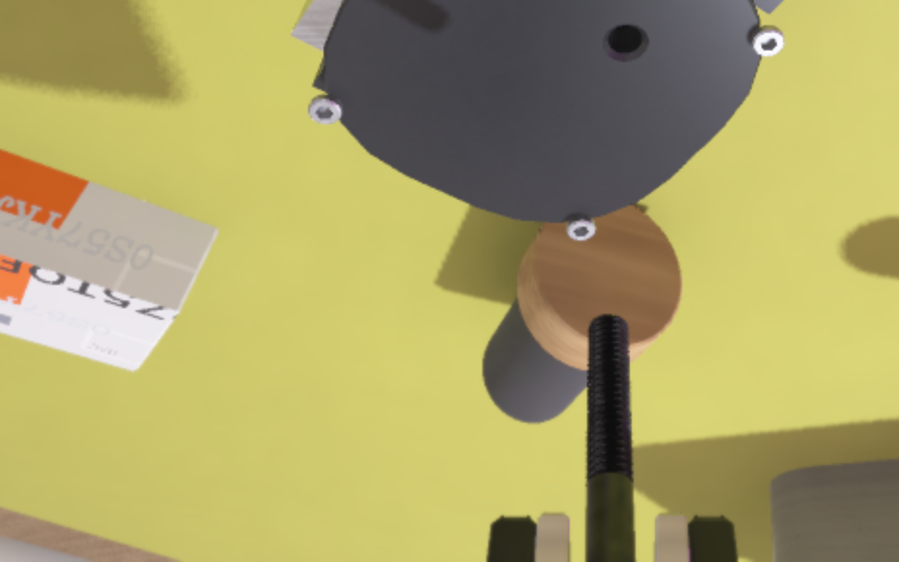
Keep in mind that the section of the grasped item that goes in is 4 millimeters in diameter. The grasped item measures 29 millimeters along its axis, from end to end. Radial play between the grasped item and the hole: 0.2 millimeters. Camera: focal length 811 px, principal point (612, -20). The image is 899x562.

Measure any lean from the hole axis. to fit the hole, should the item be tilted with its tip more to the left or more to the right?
left
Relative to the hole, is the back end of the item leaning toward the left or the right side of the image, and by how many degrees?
Toward the left side, 2.9 degrees
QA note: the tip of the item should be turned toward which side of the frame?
Left
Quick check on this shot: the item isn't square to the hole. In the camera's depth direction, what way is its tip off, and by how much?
Away from the camera, 3.5°
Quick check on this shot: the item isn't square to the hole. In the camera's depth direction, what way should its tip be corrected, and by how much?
Toward the camera, 3.5°
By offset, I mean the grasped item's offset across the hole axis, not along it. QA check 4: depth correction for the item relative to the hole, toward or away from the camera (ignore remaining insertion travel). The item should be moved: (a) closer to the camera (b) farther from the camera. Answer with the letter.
a
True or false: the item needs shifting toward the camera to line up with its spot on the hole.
True
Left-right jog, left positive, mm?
-5.0 mm
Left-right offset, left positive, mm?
5.0 mm
